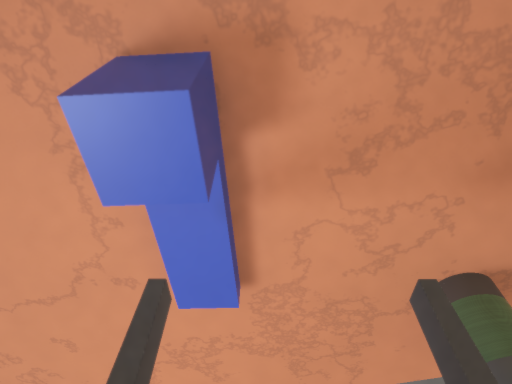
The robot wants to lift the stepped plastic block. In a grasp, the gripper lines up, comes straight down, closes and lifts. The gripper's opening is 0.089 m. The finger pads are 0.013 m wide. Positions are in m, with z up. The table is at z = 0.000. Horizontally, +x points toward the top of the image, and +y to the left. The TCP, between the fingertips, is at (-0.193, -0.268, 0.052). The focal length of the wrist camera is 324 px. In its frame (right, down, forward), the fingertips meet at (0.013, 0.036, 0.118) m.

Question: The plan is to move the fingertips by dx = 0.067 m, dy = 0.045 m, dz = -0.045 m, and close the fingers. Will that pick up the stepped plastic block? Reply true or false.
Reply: true

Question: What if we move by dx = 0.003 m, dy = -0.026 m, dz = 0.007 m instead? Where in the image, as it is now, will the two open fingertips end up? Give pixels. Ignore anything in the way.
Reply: (237, 301) and (499, 302)

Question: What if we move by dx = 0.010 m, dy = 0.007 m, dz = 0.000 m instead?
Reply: (143, 270) and (400, 271)
